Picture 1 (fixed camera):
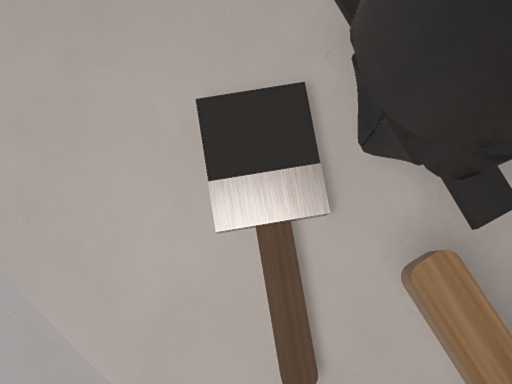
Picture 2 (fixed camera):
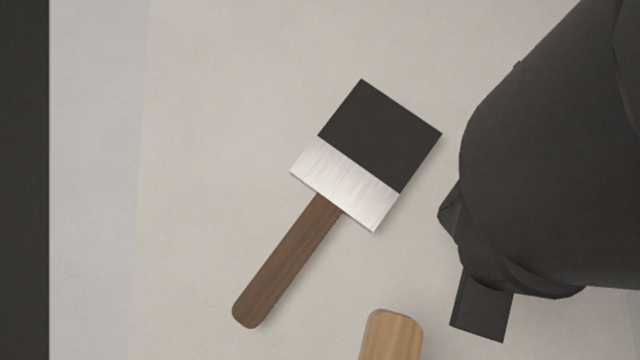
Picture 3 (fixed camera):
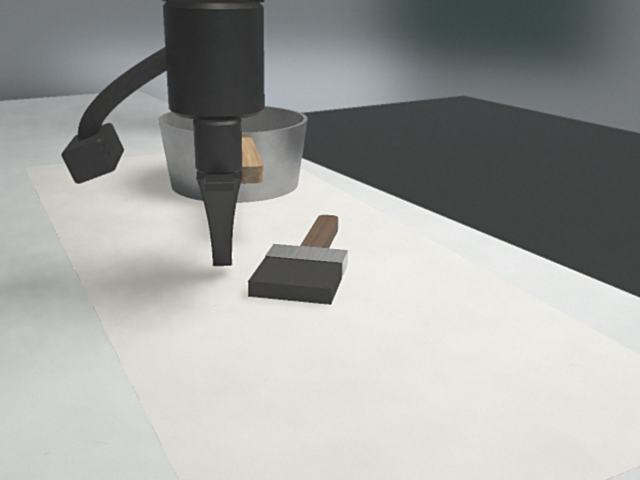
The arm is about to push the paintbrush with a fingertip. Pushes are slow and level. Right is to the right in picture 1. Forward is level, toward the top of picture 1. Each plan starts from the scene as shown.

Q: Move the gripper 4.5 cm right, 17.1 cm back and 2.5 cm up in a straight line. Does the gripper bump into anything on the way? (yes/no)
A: yes

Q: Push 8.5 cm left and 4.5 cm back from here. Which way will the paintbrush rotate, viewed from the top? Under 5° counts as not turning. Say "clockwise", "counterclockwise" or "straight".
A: counterclockwise

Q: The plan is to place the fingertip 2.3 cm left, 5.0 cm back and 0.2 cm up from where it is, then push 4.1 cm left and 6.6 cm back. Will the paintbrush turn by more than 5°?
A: Yes

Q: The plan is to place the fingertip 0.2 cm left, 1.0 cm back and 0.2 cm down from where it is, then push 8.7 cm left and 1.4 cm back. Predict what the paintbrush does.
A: It slides, and turns counterclockwise by about 40° (seen from above).
